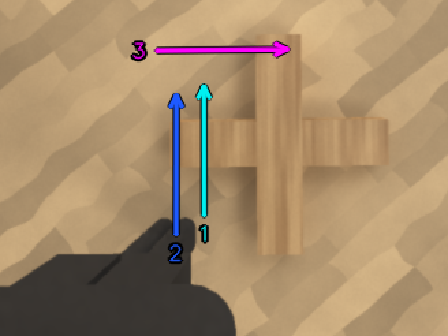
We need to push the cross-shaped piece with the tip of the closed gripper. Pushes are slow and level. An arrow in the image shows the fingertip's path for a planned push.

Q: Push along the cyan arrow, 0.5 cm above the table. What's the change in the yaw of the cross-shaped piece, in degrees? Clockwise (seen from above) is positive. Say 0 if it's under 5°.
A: 42
